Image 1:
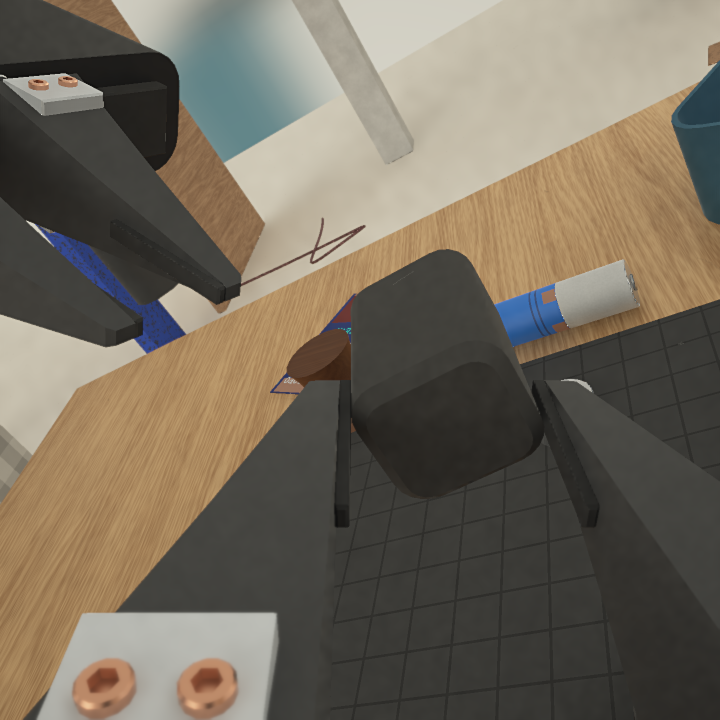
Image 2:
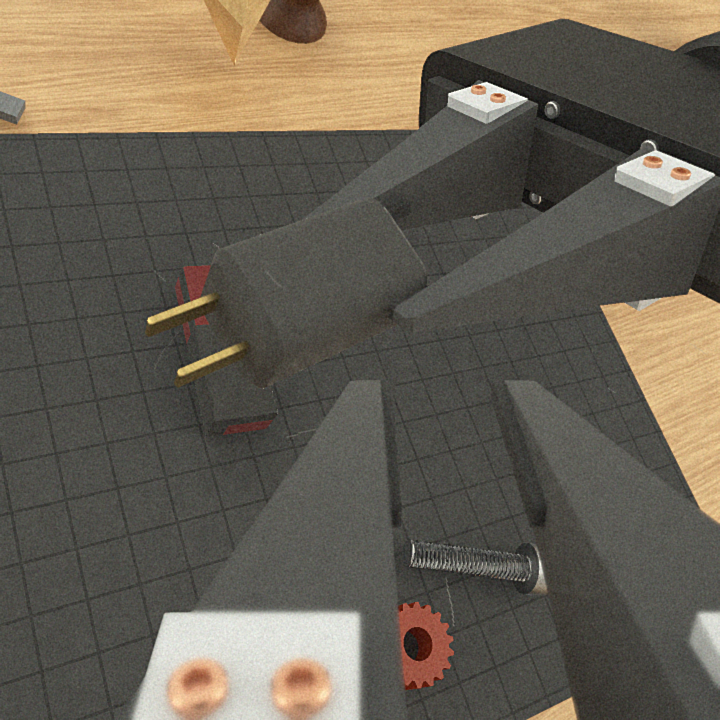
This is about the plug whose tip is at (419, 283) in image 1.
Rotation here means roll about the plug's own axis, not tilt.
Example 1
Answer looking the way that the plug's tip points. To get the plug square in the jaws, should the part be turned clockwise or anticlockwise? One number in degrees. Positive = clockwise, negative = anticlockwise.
30
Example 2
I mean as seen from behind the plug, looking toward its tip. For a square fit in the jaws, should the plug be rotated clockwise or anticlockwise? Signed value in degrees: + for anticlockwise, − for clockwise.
-30
